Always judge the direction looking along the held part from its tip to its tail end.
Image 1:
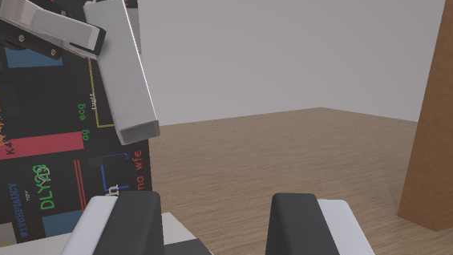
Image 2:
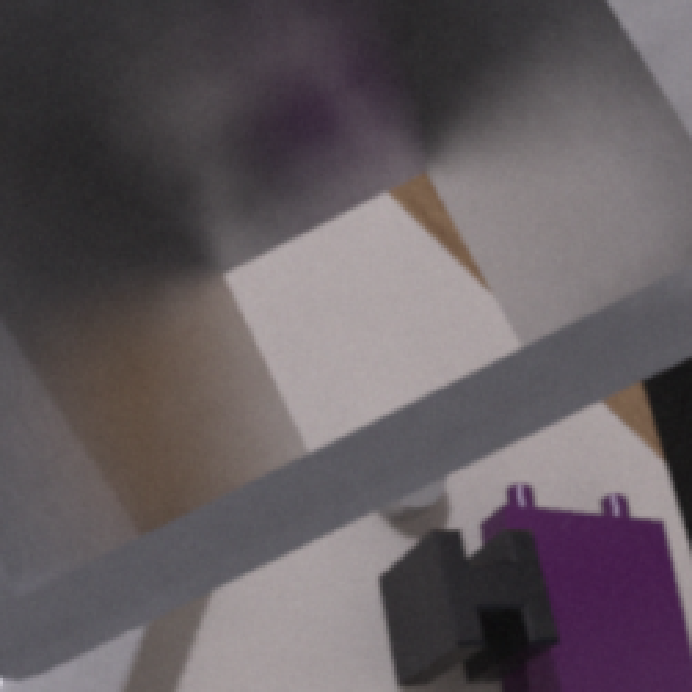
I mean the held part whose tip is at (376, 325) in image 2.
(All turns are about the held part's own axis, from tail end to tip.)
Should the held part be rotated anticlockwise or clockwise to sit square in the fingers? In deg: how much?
28° anticlockwise
